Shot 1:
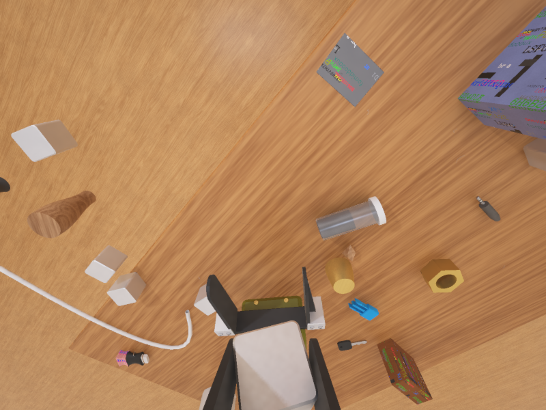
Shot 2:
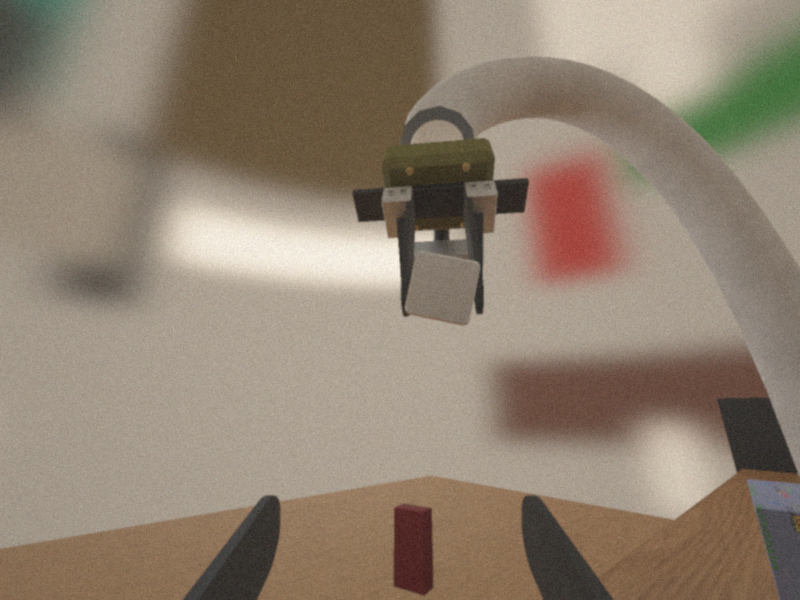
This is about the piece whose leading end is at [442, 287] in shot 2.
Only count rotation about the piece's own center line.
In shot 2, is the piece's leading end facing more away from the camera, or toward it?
toward
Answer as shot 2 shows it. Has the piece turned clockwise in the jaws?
yes
